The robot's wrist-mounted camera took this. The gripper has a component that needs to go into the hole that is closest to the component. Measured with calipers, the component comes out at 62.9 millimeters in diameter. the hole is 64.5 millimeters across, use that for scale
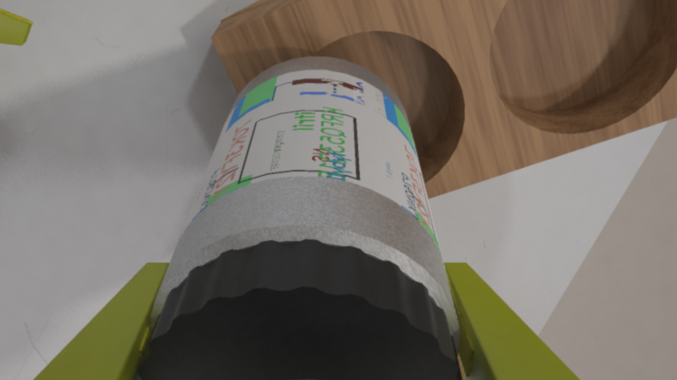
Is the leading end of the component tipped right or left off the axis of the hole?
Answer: Right

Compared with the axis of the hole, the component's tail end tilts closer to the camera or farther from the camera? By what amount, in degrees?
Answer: Farther, 3 deg

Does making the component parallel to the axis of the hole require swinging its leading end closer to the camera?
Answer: No

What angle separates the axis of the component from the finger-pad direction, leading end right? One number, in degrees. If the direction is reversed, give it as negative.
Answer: 3

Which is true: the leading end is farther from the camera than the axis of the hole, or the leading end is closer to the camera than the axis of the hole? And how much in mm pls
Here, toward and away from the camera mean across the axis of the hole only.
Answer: Farther, 0.8 mm
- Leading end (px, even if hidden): (317, 142)
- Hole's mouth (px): (373, 122)
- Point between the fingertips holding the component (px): (306, 272)
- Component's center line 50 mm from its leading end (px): (311, 230)
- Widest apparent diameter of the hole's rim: 184 px
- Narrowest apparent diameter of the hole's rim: 167 px
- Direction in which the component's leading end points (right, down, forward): [0.05, -0.52, 0.85]
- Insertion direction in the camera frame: [0.01, -0.47, 0.88]
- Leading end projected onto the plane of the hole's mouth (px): (317, 131)
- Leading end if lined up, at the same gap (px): (375, 133)
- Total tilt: 4 deg
